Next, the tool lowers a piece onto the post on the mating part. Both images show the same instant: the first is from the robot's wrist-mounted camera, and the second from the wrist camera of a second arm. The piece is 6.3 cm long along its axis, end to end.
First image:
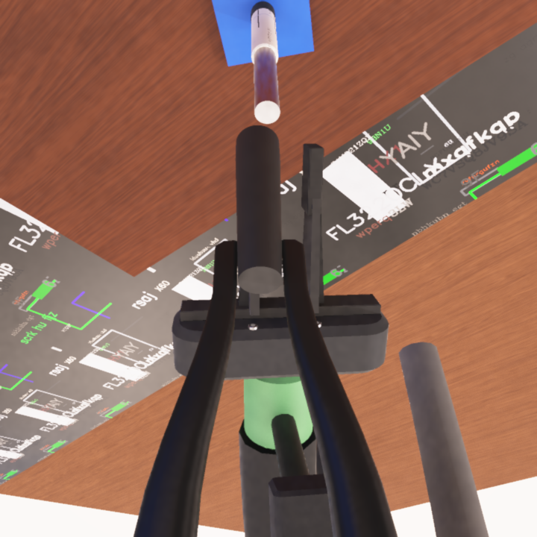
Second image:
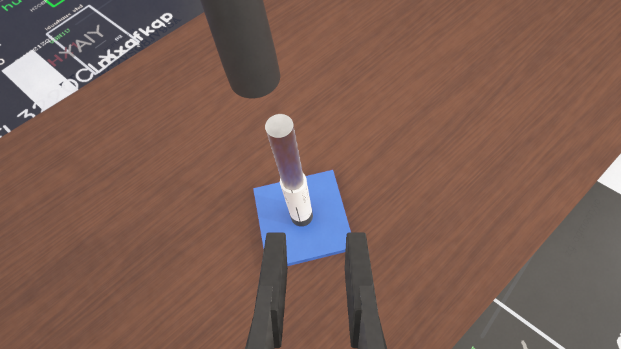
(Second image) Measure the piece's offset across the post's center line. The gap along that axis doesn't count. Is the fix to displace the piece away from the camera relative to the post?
No

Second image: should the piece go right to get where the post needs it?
yes

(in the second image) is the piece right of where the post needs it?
no

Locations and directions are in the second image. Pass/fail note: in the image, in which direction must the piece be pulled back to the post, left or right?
Right
